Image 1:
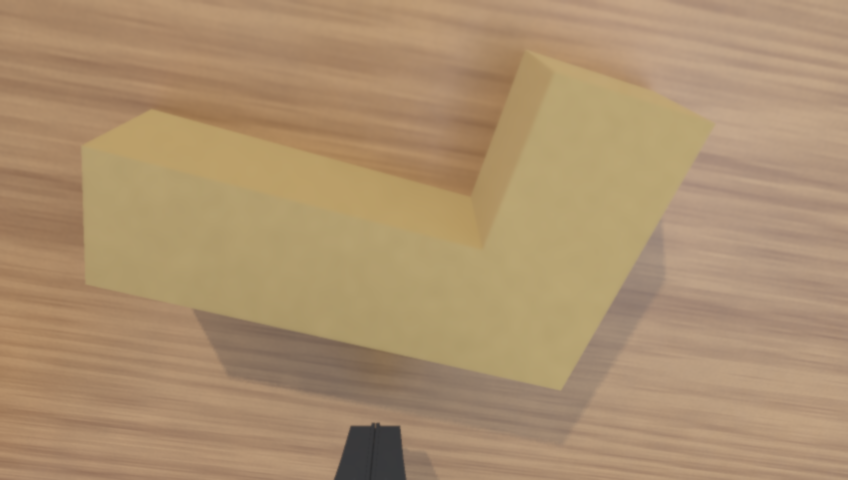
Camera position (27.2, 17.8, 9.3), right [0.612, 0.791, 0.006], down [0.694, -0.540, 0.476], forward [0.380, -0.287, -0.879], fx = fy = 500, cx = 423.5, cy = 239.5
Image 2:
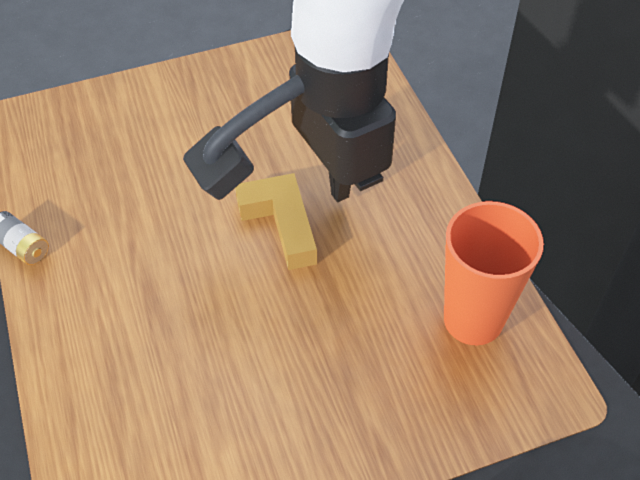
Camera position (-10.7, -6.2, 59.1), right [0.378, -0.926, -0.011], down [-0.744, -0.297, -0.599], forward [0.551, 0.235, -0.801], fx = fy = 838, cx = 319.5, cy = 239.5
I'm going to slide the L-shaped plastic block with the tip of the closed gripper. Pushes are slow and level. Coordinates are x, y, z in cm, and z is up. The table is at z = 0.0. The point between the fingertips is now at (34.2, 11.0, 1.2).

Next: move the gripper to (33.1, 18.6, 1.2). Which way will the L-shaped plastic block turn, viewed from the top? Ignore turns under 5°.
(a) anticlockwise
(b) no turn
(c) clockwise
a
